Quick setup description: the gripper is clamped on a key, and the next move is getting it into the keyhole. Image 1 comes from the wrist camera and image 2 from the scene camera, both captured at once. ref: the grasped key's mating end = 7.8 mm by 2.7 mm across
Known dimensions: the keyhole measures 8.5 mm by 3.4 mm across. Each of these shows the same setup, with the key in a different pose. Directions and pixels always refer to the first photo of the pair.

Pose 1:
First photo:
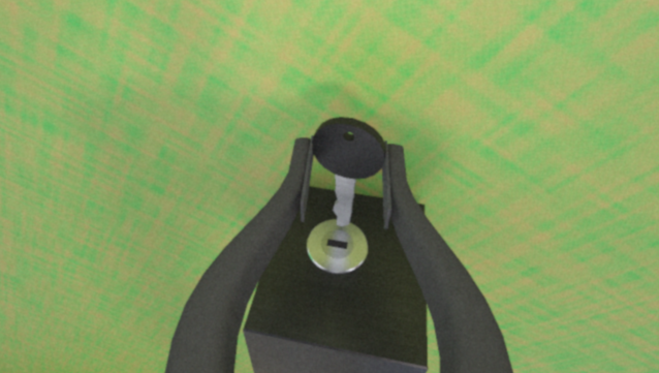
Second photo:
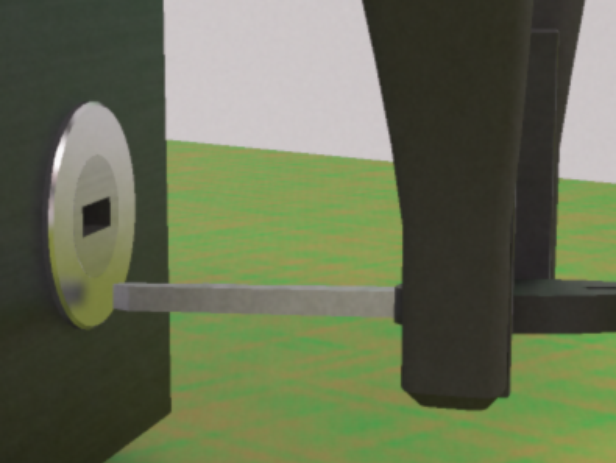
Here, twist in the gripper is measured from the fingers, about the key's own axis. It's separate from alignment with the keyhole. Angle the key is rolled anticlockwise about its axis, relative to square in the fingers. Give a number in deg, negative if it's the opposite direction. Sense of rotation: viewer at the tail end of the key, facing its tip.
-12
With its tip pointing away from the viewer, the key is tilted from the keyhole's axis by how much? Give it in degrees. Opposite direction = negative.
+2
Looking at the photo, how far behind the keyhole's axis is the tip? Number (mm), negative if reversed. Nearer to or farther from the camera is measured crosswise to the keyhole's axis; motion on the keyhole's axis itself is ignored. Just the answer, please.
+9.0
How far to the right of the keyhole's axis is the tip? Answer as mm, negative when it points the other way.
+0.5
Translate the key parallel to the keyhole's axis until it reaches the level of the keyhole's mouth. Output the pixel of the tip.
(340, 226)
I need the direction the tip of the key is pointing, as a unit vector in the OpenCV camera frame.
[-0.02, 0.73, 0.68]
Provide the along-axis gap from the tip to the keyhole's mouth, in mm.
2.1

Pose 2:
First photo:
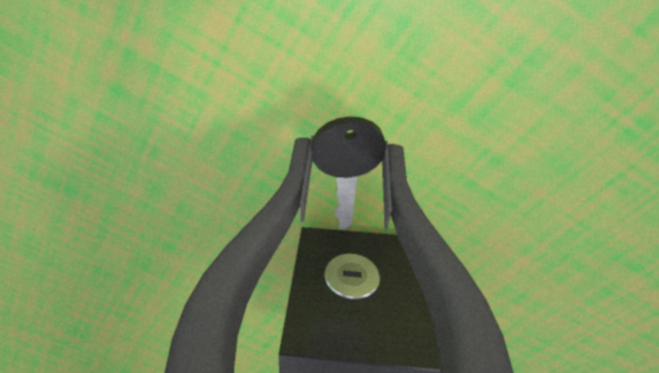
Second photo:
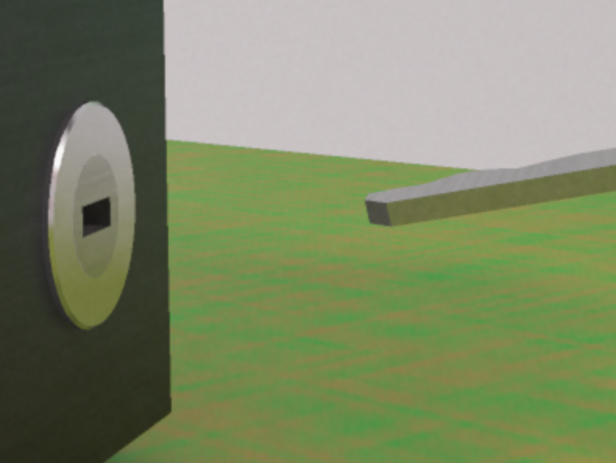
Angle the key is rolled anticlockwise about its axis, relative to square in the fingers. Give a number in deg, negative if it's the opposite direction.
+9
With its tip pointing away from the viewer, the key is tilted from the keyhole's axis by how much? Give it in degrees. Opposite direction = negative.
+11
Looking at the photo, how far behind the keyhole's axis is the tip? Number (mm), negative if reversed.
-0.9
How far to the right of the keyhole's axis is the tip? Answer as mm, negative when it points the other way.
-6.5
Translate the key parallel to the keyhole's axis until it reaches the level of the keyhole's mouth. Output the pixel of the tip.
(338, 274)
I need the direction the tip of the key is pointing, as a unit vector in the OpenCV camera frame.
[-0.01, 0.76, 0.65]
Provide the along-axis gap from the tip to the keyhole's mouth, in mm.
29.5

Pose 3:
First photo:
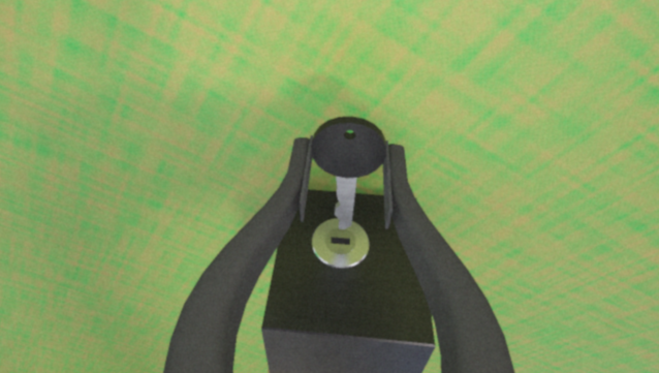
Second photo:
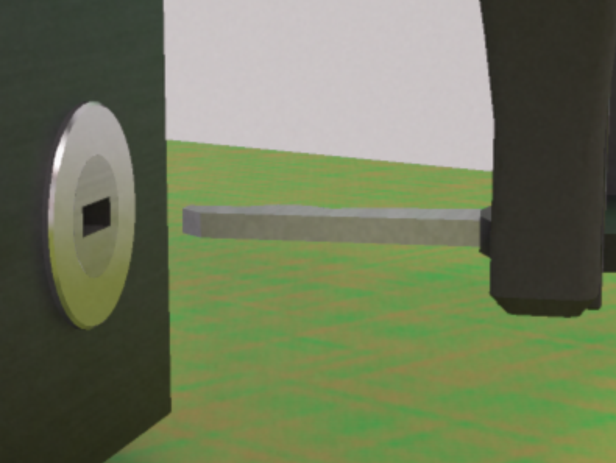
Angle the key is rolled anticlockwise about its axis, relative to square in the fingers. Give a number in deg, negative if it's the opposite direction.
0
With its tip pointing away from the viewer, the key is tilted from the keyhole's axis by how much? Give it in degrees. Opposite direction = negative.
0
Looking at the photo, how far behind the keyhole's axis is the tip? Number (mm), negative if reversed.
0.0
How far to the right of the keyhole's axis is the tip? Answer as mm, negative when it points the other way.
0.0
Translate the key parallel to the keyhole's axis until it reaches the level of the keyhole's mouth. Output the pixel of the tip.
(340, 240)
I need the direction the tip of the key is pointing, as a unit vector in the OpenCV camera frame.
[-0.01, 0.76, 0.65]
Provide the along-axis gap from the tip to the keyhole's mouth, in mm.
10.6

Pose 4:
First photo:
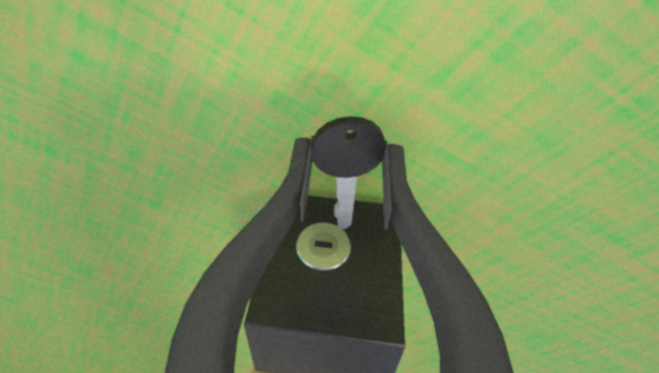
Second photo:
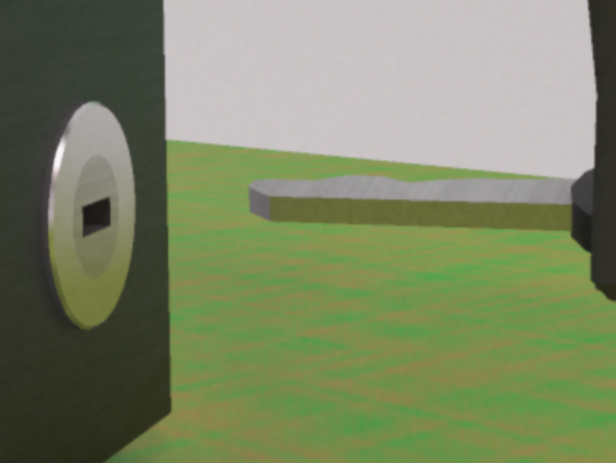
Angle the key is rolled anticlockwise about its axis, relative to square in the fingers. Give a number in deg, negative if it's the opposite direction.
+9
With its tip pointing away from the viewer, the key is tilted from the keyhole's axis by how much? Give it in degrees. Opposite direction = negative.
0
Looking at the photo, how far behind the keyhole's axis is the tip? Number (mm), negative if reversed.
-4.2
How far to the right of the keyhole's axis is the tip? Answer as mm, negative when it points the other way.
+7.4
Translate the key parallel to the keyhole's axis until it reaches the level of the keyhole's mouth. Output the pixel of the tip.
(338, 253)
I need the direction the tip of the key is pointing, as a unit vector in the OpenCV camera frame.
[-0.02, 0.76, 0.65]
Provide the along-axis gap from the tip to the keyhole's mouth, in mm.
20.5

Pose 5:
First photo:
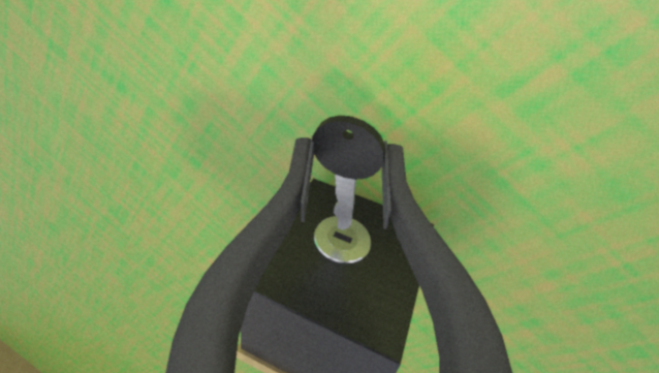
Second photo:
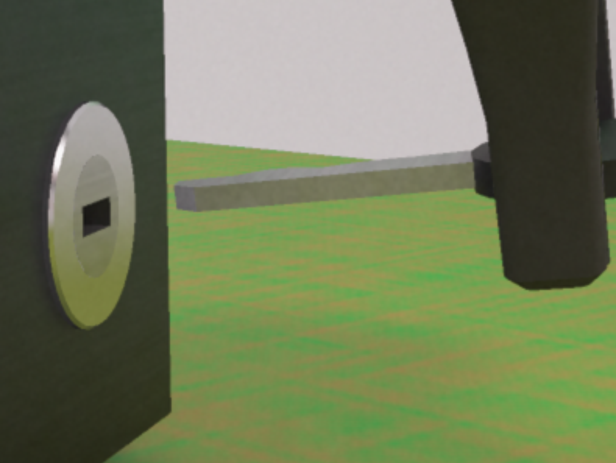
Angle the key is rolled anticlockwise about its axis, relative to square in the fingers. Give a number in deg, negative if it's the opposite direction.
-15
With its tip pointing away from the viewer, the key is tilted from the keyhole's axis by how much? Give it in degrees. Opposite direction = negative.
+5
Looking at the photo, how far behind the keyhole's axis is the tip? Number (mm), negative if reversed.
-2.2
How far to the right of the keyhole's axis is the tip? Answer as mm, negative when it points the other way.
-1.7
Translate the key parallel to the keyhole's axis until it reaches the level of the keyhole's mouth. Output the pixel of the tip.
(338, 240)
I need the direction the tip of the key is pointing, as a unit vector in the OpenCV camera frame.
[-0.01, 0.76, 0.65]
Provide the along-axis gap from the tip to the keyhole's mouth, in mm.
9.3

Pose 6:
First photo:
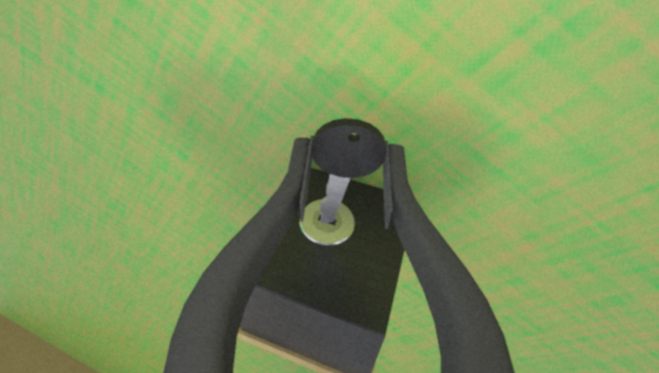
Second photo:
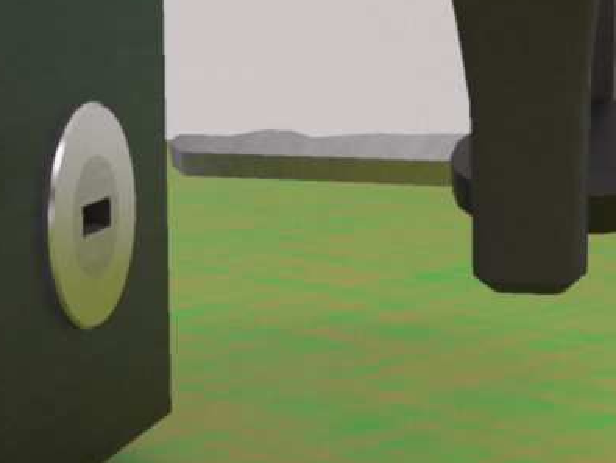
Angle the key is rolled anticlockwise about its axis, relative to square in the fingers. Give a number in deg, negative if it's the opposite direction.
0
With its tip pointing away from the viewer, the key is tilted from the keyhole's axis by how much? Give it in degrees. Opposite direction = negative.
+2
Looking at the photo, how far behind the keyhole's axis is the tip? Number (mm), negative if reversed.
-7.4
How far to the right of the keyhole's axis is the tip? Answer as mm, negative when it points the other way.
-1.6
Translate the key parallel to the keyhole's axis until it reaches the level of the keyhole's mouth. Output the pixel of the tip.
(322, 233)
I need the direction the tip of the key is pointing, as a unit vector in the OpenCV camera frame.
[-0.18, 0.70, 0.69]
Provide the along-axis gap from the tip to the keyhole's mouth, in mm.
9.5
